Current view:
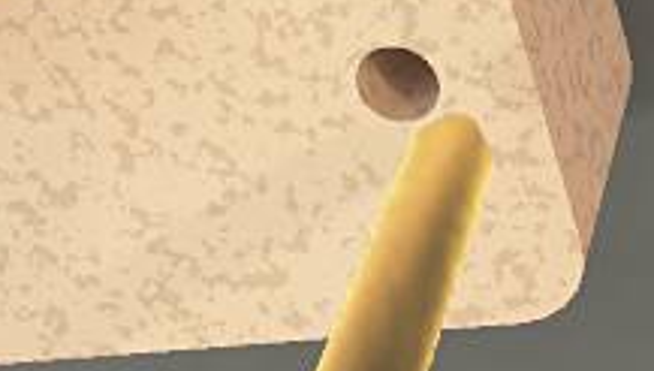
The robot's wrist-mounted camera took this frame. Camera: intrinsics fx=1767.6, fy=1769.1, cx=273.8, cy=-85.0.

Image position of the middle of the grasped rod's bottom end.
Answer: (459, 133)
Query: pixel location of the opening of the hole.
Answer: (397, 84)
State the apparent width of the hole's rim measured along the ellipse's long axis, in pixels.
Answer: 87
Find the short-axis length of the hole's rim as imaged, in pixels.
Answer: 73
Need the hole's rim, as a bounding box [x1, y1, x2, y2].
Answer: [355, 46, 439, 122]
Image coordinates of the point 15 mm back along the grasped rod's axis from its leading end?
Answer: (420, 240)
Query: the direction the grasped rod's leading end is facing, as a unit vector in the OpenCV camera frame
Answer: [0.28, -0.41, 0.87]
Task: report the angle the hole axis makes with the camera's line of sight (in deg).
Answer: 33
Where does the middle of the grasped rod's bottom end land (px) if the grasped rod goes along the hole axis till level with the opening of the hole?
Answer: (476, 92)
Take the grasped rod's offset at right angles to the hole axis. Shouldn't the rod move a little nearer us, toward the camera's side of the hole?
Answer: No
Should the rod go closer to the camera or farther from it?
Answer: Farther
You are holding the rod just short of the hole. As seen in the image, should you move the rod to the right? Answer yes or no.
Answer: No
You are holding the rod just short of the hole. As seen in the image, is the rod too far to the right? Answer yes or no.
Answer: Yes
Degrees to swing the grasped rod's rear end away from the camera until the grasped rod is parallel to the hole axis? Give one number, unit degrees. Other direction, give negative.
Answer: 0
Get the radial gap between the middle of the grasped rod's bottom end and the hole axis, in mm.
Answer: 7
